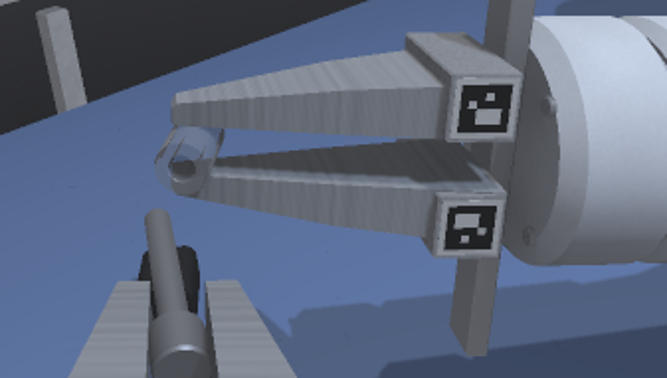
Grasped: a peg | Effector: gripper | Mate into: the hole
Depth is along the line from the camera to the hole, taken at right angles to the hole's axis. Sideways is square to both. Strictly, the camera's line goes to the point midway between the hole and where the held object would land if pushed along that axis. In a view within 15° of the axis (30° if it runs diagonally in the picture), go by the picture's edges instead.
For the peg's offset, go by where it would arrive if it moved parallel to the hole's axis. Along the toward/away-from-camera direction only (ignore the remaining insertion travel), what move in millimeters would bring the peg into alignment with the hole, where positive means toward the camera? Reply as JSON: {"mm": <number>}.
{"mm": 1.2}
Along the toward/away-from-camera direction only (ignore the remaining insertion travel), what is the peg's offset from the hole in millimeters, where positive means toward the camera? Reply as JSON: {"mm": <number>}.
{"mm": -1.2}
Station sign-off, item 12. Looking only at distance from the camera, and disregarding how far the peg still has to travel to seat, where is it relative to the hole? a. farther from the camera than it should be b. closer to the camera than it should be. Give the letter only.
a
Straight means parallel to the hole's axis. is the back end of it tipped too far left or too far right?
right
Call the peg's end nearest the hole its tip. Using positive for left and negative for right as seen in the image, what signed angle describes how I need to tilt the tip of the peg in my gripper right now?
-18.6°
